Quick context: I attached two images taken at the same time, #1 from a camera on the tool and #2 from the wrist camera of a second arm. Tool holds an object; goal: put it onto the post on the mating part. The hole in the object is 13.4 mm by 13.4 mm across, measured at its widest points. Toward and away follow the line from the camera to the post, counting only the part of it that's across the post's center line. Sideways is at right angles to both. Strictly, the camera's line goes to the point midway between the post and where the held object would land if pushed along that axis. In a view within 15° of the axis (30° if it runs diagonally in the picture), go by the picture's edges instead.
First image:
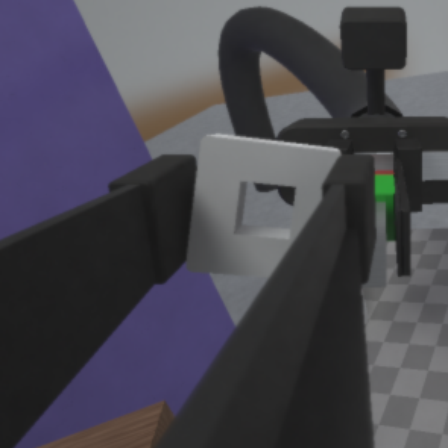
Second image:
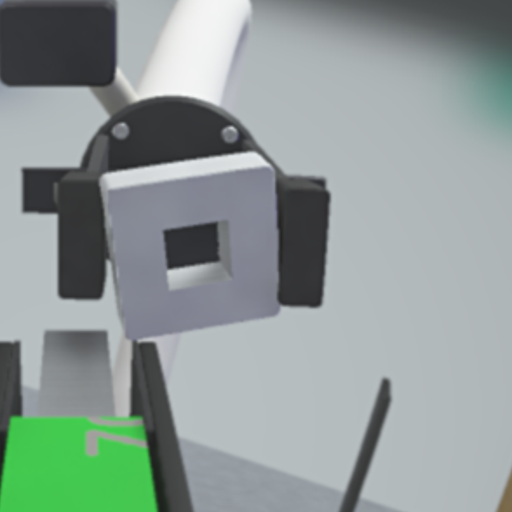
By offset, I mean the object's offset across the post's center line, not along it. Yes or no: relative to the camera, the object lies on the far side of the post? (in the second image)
No
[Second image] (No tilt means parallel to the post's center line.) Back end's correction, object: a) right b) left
a
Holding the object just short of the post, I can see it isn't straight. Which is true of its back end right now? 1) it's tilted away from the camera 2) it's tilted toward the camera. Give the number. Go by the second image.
2
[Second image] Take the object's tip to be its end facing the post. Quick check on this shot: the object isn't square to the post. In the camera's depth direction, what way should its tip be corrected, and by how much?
Toward the camera, 6°
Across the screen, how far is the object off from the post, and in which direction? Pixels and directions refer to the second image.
28.6 mm to the right
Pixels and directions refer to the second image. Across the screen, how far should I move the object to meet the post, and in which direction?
28.6 mm to the left
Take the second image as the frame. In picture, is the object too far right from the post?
Yes
